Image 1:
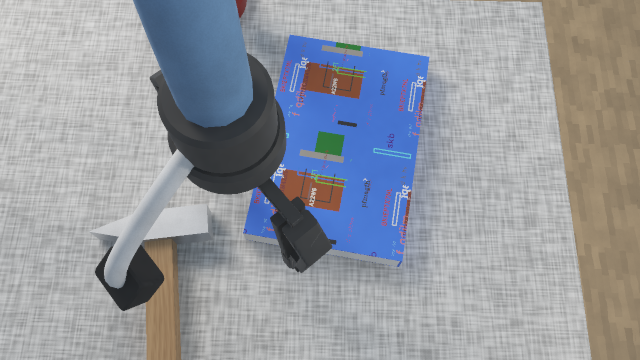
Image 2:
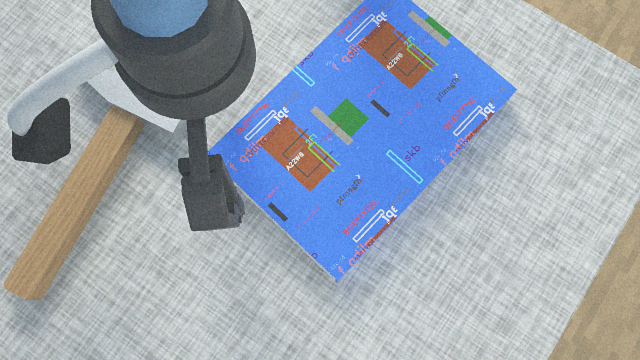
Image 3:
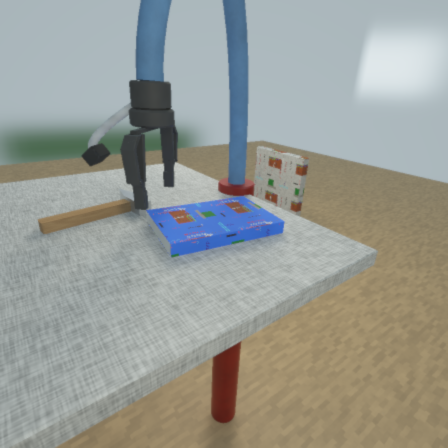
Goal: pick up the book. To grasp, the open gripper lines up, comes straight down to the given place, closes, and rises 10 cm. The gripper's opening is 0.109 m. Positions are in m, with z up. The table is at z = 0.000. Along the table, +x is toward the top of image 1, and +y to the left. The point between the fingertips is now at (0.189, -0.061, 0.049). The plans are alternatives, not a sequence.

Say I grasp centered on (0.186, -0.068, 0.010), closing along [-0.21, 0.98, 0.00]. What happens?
A finger hits the hammer on the way in.

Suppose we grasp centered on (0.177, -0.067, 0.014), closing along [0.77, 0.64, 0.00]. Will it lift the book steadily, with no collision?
No.
